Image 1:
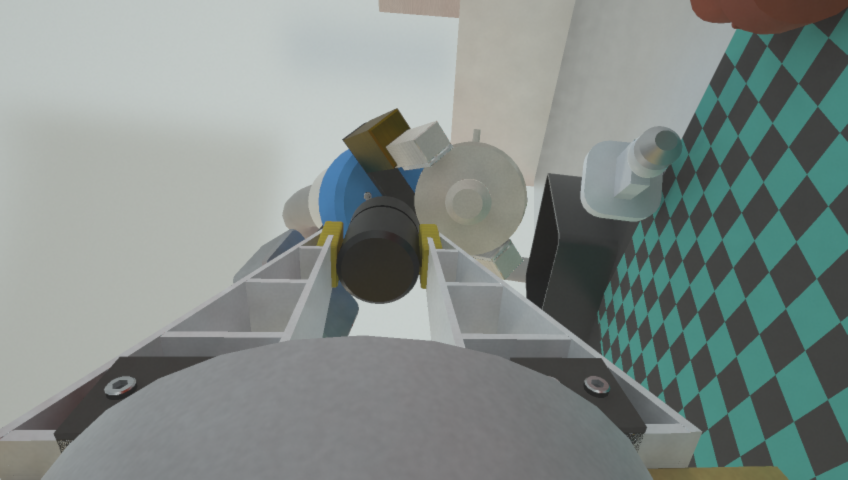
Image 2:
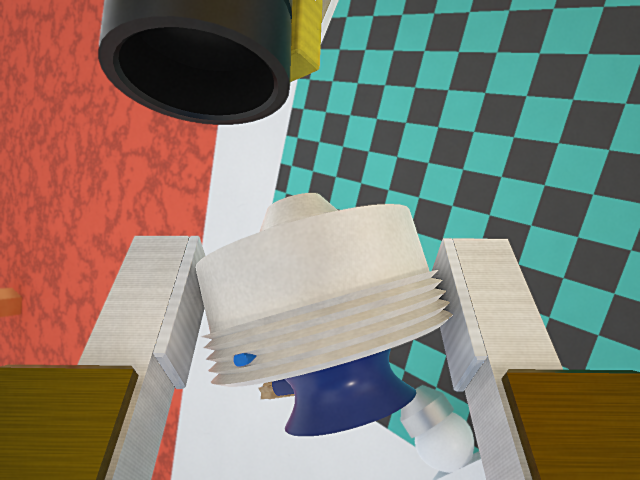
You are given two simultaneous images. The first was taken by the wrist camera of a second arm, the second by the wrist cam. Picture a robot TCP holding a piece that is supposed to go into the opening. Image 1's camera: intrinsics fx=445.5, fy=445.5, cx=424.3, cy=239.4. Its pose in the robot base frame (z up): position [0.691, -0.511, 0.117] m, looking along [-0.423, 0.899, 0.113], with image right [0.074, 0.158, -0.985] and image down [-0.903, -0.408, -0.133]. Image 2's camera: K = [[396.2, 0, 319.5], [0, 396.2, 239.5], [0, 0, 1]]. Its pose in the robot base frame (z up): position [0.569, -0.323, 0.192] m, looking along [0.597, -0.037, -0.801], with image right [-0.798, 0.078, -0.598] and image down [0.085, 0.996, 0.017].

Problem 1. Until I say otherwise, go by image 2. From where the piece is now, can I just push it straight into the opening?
Not yet. Tilt the piece's back end 16 degrees to the left, pivoting on its tip. Move the piece 17.9 mm to the left and 29.7 mm nearer to the camera. Then guide it straight in.
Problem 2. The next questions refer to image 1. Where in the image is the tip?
(467, 203)
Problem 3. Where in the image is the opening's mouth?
(384, 228)
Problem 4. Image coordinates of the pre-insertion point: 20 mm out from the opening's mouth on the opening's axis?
(387, 211)
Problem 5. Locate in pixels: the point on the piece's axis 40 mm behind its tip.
(471, 195)
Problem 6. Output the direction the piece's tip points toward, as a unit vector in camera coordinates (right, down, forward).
[-0.15, 0.19, -0.97]
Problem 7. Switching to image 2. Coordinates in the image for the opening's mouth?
(200, 82)
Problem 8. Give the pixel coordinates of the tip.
(293, 203)
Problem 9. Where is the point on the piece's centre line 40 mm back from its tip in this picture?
(342, 379)
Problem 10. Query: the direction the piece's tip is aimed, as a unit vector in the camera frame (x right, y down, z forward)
[-0.27, -0.95, 0.16]
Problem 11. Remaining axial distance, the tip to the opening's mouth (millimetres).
9.8 mm
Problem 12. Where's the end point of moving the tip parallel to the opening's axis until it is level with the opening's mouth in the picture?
(294, 163)
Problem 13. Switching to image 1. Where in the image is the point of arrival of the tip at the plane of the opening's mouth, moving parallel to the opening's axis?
(469, 212)
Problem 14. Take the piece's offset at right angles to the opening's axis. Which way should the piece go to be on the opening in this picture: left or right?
left
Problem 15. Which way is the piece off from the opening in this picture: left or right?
right
